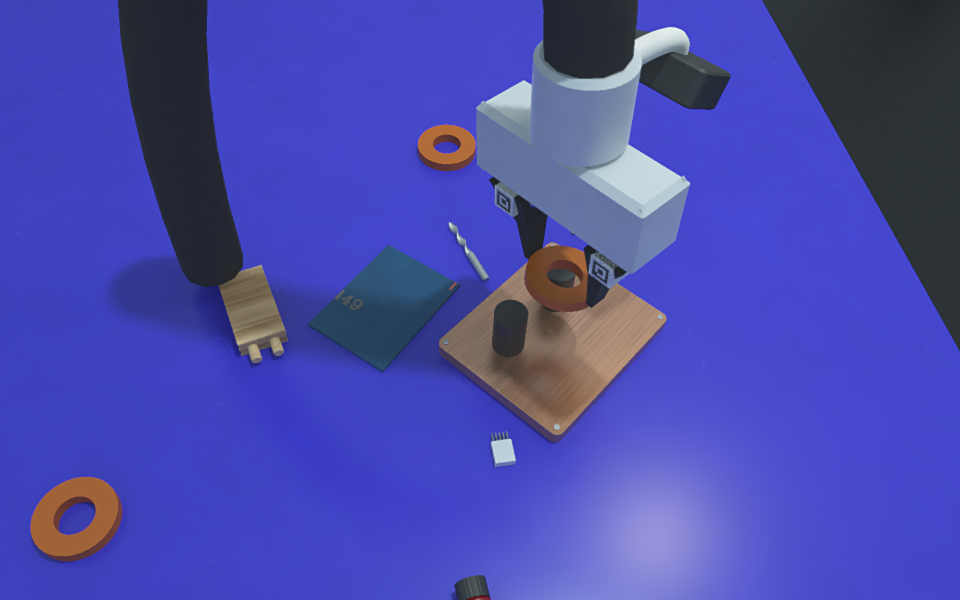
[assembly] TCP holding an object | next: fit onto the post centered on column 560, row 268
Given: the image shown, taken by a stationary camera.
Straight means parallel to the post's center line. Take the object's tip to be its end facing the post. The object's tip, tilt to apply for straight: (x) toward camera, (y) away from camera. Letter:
y
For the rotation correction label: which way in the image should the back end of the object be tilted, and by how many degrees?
Left, 3°
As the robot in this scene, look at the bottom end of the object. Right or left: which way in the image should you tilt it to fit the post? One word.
right
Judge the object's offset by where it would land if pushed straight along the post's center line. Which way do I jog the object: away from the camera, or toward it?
away
